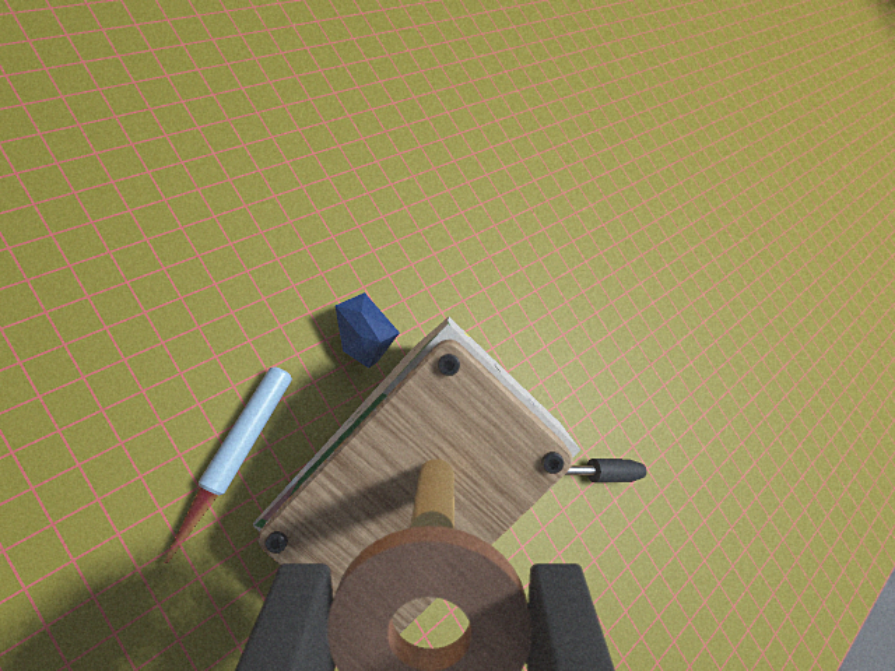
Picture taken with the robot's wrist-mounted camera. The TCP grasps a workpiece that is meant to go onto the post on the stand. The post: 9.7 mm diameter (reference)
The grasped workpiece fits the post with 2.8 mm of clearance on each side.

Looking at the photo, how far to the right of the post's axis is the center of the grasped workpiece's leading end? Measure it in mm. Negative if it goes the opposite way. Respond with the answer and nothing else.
0.9

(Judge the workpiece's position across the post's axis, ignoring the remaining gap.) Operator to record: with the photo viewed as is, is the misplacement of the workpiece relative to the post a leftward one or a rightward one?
Rightward

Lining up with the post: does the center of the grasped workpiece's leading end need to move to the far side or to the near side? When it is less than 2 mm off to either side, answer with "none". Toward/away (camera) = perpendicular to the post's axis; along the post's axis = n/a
Near side

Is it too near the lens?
No

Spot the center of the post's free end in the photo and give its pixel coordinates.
(432, 532)

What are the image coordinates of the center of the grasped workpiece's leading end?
(430, 613)

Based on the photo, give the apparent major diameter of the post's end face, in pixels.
45 px

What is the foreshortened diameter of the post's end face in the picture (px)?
42 px

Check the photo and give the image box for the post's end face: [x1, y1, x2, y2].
[409, 511, 454, 553]

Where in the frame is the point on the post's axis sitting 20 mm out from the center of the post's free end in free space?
(427, 592)

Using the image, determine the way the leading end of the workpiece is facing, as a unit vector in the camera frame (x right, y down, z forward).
[0.00, -0.18, 0.98]

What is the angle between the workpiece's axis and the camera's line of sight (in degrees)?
39 degrees

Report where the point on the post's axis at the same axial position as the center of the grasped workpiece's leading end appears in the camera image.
(429, 565)

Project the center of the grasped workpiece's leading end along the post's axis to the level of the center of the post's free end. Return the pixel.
(433, 576)
